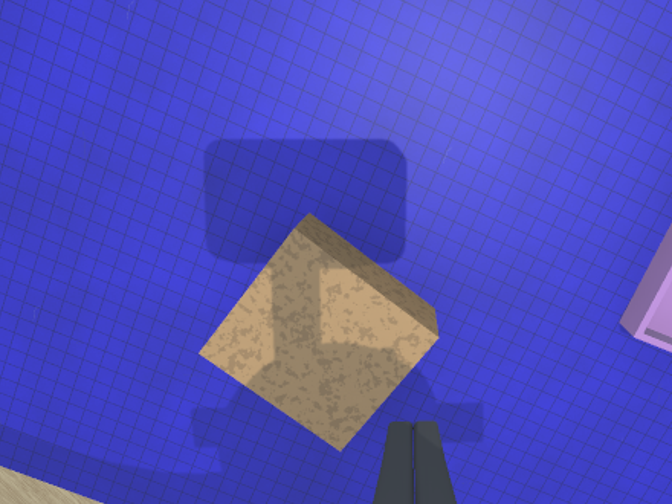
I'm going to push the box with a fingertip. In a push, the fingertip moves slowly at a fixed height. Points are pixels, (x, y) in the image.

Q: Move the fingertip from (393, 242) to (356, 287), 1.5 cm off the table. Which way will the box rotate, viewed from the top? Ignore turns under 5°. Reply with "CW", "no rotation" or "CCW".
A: no rotation
